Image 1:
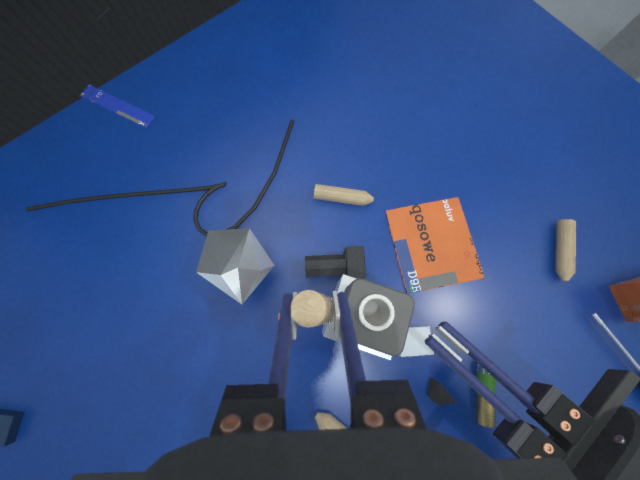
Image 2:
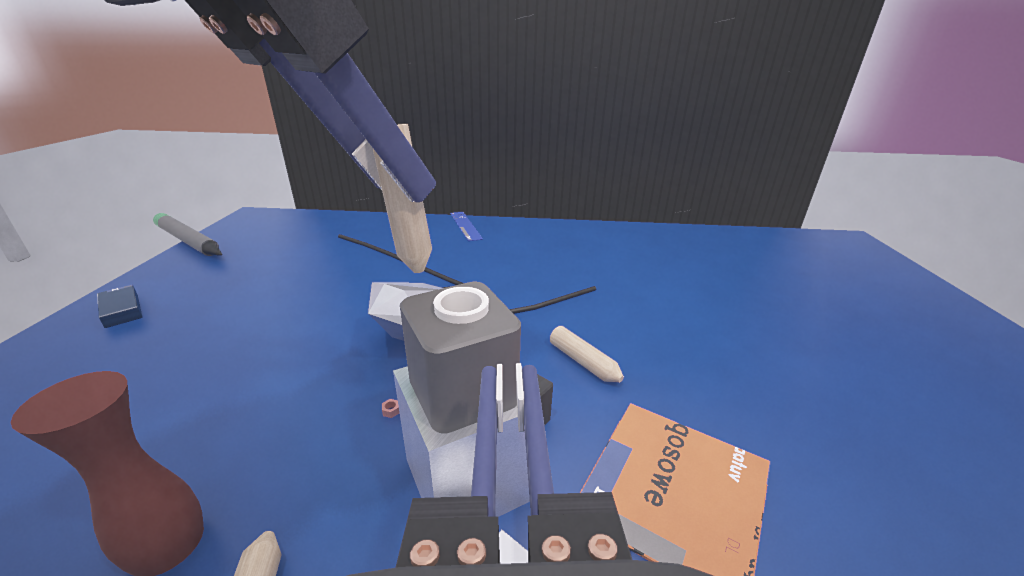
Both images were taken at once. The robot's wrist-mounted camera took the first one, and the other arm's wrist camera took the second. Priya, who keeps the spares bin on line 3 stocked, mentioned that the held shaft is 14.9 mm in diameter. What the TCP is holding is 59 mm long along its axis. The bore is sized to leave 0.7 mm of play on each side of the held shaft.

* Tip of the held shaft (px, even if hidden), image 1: (328, 310)
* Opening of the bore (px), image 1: (376, 312)
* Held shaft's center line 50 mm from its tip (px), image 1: (312, 308)
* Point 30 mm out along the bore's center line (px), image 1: (388, 311)
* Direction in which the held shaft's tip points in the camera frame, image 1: [0.17, 0.24, 0.96]
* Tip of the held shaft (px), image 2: (418, 271)
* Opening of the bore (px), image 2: (461, 299)
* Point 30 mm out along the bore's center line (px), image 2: (457, 228)
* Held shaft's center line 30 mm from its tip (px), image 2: (404, 202)
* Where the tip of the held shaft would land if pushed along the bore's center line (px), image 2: (419, 273)
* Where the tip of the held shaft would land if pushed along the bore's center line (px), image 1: (327, 310)
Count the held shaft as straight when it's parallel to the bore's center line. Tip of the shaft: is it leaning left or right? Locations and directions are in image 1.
Right.
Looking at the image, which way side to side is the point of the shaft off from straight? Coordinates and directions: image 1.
Right
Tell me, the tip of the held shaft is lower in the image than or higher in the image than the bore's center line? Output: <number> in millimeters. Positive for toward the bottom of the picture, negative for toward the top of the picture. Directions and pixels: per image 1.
-1
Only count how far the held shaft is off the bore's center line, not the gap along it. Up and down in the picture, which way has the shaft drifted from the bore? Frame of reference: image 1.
Up
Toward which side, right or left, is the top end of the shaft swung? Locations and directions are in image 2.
left
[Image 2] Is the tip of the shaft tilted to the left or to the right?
The tip is tilted to the right.
